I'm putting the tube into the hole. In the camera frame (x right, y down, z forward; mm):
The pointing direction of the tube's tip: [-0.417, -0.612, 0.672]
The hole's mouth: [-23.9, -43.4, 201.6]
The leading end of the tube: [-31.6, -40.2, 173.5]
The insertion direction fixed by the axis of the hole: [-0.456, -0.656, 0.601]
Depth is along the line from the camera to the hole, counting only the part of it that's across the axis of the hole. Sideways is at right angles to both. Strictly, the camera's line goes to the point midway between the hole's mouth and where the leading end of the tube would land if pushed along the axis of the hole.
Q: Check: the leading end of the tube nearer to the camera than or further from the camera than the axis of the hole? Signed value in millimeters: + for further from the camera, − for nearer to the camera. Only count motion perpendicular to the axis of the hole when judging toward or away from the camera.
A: -23.6
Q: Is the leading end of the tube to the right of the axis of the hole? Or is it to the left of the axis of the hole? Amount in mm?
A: 7.9 mm left
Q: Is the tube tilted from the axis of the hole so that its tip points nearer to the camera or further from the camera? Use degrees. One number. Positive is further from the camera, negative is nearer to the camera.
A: 5.3
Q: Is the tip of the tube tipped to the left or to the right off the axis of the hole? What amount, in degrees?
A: 0.4° right
